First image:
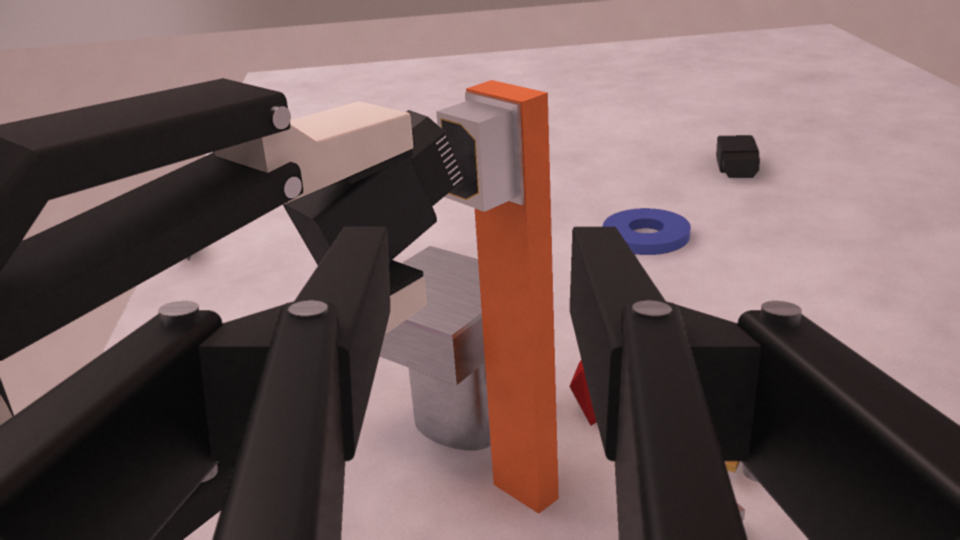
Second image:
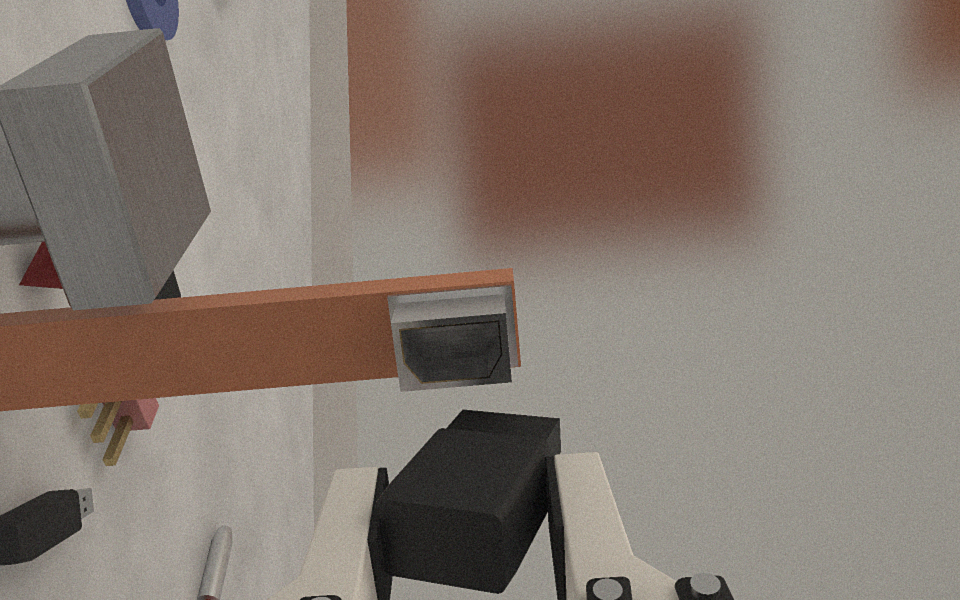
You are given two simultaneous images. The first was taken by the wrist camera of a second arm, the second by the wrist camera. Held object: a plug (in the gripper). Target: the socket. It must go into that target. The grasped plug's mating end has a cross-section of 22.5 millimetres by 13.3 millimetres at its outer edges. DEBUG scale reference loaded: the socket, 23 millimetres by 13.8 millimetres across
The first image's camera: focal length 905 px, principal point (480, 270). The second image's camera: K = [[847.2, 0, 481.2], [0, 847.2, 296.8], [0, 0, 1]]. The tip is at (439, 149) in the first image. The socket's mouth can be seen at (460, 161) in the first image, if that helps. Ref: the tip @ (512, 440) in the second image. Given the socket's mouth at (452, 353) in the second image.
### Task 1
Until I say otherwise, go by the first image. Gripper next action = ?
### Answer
Swing the plug's tail end 17° up in the image and 12° towards the camera, pivoting on its tip. Shift the plug 5.1 mm down in the image and 18.1 mm away from the camera. Then push it straight in.
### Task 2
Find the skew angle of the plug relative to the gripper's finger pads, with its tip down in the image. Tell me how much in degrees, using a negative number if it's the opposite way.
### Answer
-20
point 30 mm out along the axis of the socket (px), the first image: (379, 193)
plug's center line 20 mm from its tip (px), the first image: (384, 194)
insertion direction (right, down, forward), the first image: [0.72, -0.36, 0.59]
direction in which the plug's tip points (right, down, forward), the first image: [0.69, -0.62, 0.37]
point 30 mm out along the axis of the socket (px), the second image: (447, 410)
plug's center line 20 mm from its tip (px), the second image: (481, 484)
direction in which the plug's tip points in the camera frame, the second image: [0.34, -0.29, 0.89]
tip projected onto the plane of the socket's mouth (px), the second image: (509, 401)
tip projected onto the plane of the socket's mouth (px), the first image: (491, 130)
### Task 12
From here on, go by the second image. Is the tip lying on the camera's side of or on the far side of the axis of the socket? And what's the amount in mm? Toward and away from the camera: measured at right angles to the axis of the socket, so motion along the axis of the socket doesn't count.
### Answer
far side, 12.9 mm
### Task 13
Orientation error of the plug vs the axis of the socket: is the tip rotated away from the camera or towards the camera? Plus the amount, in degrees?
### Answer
away, 1°
